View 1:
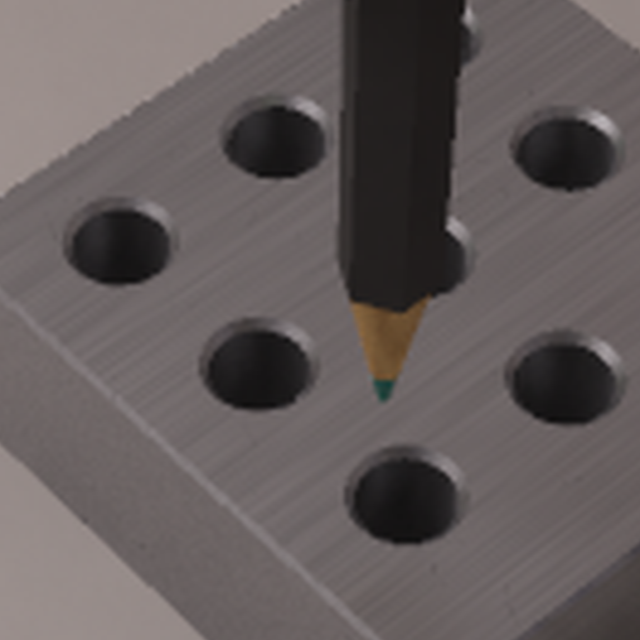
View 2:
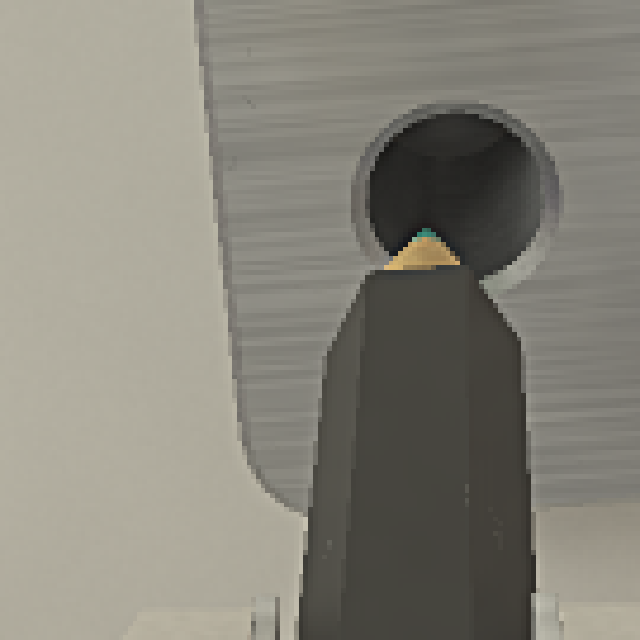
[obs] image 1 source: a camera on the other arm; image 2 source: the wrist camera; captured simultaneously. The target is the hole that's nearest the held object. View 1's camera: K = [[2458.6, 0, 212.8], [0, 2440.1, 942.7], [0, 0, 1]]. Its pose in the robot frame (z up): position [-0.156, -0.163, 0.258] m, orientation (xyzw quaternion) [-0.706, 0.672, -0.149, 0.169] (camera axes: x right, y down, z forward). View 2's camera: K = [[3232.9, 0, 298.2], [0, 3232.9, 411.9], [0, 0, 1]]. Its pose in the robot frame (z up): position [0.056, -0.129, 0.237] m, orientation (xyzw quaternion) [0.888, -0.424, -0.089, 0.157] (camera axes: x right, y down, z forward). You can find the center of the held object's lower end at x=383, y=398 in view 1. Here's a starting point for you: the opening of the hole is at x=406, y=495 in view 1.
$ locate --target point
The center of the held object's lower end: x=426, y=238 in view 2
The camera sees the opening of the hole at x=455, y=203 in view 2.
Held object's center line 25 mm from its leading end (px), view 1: x=391, y=237
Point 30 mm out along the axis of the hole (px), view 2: x=466, y=357
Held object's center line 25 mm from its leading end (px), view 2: x=422, y=380
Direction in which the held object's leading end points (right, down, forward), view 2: [0.04, -0.36, 0.93]
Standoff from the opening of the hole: 16 mm
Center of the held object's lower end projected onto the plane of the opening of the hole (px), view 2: x=423, y=164
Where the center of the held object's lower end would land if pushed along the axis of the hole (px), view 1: x=377, y=488

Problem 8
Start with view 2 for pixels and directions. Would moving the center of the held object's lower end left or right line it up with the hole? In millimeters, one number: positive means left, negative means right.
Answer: -2

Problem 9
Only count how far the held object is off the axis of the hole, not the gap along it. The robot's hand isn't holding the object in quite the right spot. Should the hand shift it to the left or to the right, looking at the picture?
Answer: It should shift it to the right.

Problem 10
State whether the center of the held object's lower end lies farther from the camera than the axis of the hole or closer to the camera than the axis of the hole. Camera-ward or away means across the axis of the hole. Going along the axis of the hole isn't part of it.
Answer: Closer
